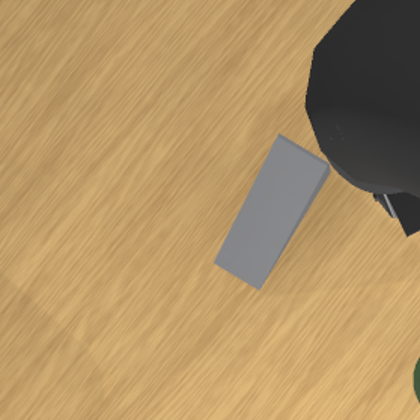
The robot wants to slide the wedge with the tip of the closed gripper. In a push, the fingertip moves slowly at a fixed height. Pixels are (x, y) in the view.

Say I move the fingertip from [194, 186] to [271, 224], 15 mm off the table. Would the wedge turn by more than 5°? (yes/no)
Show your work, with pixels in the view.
In the view, it goes mostly right.
The center of mass is at [280, 197].
The push's line passes below the center of mass.
Pushing right, below the center of mass, turns it counterclockwise.
Answer: yes
